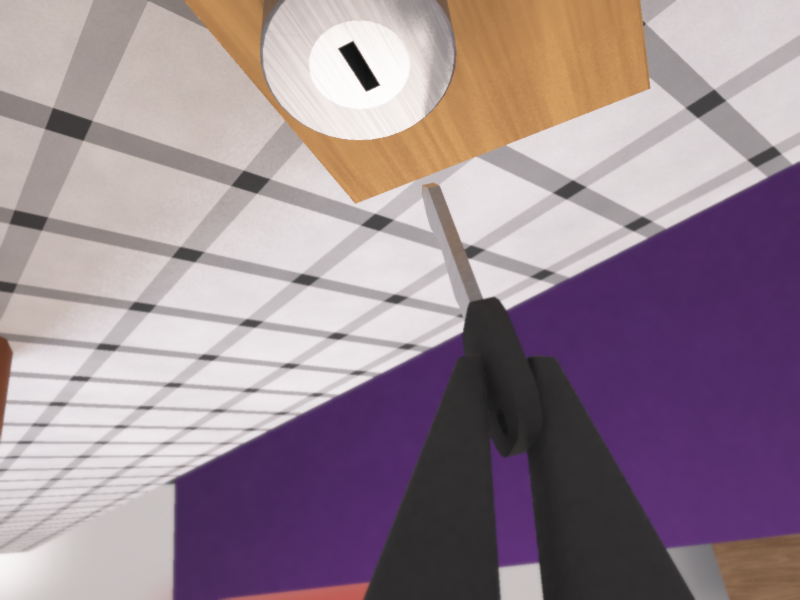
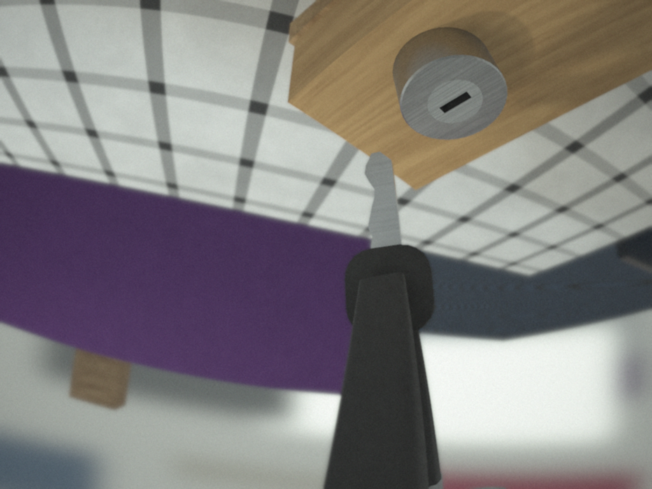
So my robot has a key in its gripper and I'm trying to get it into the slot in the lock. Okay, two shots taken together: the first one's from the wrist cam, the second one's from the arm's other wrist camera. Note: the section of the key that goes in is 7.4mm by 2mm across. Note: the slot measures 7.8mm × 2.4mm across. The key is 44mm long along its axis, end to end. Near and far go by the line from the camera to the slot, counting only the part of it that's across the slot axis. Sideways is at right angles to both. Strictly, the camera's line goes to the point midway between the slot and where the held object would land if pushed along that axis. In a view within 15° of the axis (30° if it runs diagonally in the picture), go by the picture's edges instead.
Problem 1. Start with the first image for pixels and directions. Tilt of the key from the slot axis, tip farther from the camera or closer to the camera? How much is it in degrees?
closer, 3°

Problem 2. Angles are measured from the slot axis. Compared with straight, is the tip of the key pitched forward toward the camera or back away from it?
The tip is pitched forward toward the camera.

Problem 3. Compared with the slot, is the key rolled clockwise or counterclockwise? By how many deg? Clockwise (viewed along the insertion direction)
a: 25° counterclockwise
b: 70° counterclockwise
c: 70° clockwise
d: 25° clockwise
d

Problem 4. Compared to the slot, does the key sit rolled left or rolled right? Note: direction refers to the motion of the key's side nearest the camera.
right

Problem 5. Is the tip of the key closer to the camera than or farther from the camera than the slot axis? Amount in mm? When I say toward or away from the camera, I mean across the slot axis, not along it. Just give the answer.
farther, 23 mm
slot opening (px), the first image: (359, 67)
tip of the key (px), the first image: (427, 188)
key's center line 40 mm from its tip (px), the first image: (511, 415)
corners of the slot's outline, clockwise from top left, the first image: (337, 48), (353, 40), (380, 85), (365, 92)
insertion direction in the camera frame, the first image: [-0.08, -0.85, 0.53]
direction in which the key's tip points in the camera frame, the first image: [-0.25, -0.84, 0.48]
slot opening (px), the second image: (455, 102)
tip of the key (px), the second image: (376, 154)
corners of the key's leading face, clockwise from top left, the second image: (371, 153), (379, 151), (381, 155), (373, 157)
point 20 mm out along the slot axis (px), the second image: (477, 168)
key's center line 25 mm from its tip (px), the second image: (385, 249)
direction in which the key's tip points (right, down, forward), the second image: [-0.03, -0.95, 0.30]
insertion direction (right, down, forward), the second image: [0.00, -0.89, 0.46]
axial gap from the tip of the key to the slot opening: 2 mm
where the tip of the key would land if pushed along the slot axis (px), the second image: (375, 148)
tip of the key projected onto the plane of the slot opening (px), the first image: (426, 179)
